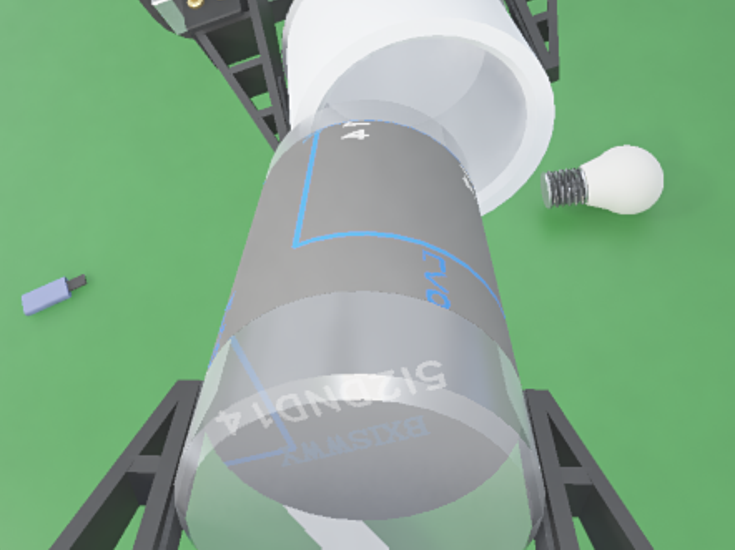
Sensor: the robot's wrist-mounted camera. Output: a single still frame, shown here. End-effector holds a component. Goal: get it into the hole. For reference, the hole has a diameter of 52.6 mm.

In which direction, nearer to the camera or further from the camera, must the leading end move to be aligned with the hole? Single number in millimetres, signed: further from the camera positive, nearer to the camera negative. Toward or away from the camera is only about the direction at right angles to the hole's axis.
-7

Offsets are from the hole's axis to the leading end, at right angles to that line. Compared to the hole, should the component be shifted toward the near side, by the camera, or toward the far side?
Toward the near side, 7 mm.

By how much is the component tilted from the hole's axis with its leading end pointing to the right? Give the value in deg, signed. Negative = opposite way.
+5.6

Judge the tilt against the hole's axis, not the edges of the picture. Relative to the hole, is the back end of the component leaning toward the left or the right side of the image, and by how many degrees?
Toward the left side, 5.6 degrees

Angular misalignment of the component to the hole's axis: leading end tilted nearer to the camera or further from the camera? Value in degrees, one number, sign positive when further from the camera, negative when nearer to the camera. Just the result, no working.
+11.3

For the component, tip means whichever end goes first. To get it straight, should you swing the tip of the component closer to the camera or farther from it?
closer

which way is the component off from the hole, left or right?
left

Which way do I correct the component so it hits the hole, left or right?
right
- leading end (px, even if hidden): (369, 189)
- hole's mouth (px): (425, 138)
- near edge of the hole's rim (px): (405, 47)
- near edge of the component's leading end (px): (348, 106)
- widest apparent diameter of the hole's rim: 215 px
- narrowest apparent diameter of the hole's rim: 169 px
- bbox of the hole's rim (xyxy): [318, 43, 529, 217]
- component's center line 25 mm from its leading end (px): (367, 249)
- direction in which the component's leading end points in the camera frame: [0.01, -0.46, 0.89]
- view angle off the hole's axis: 37.9 degrees
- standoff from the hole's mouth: 5 mm
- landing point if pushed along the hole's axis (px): (367, 176)
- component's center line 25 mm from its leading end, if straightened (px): (383, 263)
